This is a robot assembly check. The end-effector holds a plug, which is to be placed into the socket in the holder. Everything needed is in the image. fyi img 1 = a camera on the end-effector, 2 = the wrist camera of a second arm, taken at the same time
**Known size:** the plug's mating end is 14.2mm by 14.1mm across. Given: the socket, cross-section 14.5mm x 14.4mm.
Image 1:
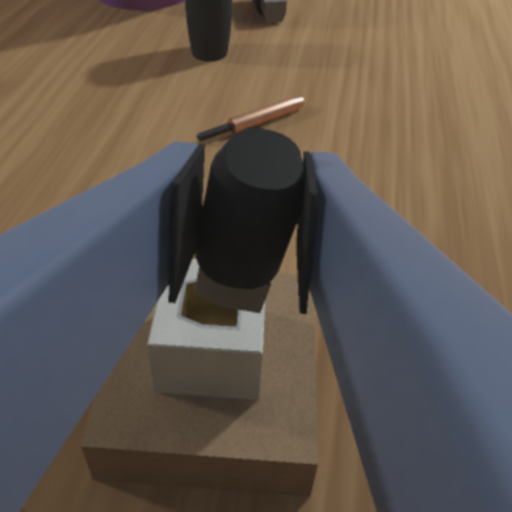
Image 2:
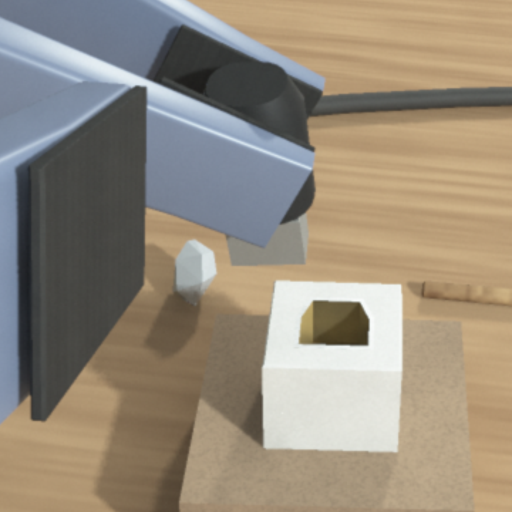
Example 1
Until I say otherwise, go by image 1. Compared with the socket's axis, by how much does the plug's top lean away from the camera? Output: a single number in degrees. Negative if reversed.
-6

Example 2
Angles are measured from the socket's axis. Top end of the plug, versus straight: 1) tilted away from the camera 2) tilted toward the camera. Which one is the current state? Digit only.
2

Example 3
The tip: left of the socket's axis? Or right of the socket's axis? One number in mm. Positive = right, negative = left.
+4.5

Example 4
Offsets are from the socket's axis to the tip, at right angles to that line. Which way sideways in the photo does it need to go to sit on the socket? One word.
left

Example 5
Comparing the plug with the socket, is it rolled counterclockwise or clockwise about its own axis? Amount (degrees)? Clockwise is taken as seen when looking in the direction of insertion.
1° clockwise
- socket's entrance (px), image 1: [211, 301]
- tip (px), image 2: [272, 239]
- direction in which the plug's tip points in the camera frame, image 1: [-0.18, 0.69, 0.70]
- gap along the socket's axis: 24.9 mm
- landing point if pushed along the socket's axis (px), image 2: [273, 339]
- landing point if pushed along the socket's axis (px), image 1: [229, 344]
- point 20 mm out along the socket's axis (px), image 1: [210, 249]
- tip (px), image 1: [230, 279]
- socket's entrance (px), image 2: [335, 322]
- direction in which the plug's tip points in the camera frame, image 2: [0.05, 0.77, 0.63]

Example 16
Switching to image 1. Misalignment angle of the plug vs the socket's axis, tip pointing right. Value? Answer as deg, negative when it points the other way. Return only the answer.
-8

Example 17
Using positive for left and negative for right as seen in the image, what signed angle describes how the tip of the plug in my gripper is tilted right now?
8°
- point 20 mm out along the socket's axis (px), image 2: [336, 244]
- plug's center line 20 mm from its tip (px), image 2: [259, 161]

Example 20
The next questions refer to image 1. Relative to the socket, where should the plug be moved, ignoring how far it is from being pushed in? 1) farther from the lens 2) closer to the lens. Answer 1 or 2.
1

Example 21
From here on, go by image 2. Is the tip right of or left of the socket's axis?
left

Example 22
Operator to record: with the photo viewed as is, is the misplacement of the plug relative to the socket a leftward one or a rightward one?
Leftward

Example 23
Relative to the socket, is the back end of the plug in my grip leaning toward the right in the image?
No

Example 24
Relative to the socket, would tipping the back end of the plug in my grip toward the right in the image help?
Yes

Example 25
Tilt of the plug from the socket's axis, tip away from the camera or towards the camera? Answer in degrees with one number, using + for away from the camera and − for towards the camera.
+9

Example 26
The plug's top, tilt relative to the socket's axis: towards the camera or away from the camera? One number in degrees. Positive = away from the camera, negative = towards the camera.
-9
